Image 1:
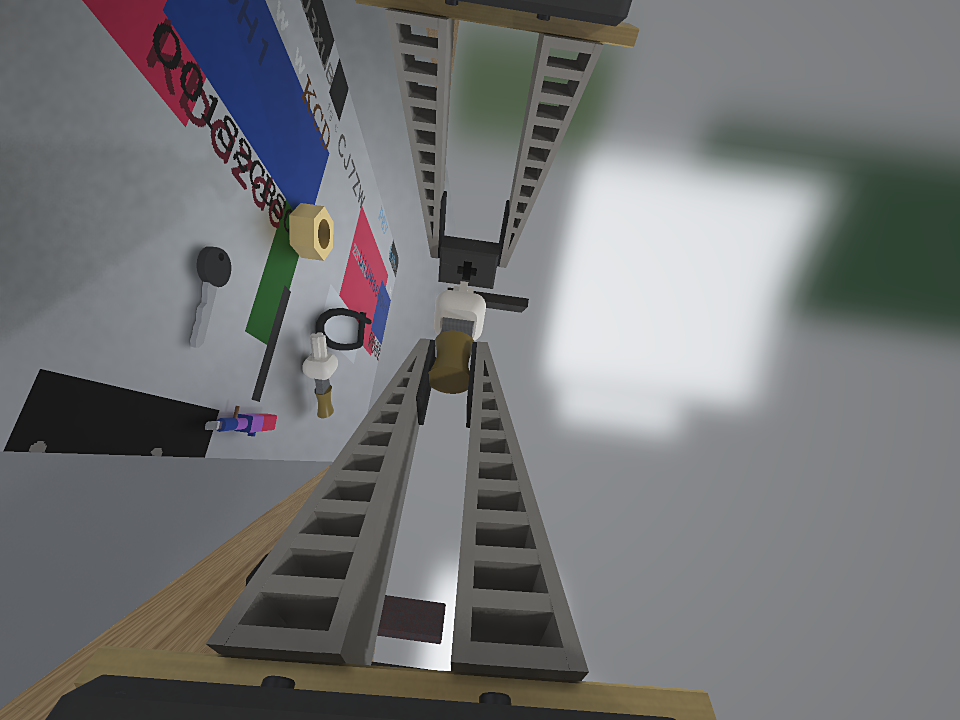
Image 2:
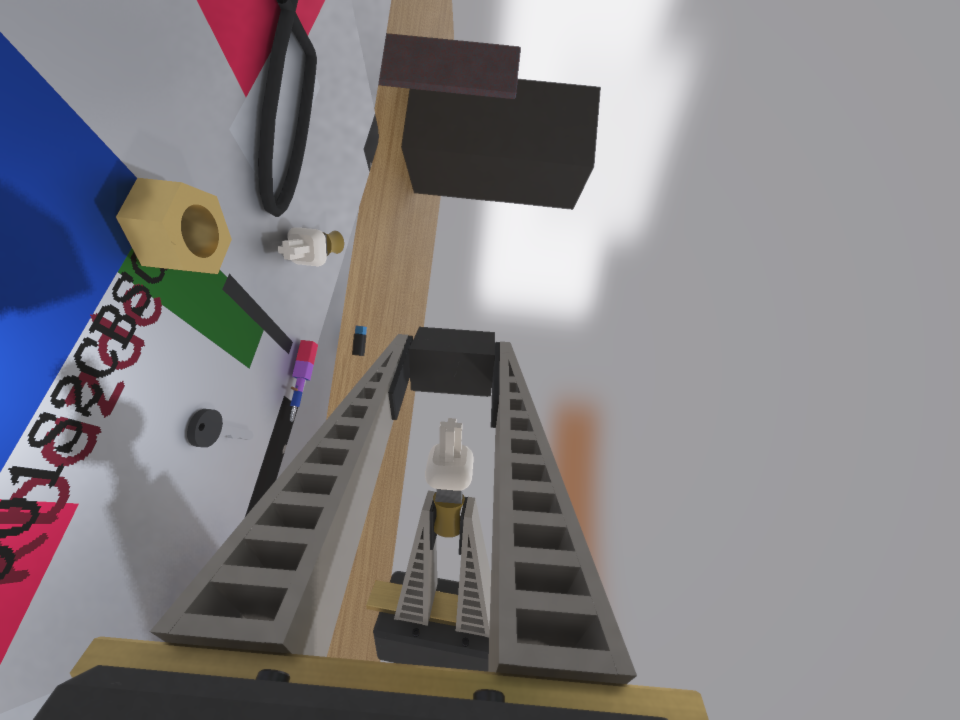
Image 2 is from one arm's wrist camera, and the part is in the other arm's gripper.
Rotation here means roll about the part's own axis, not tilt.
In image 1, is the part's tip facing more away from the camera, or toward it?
away
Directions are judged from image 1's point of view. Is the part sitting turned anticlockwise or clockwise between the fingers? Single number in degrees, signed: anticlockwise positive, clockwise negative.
-5
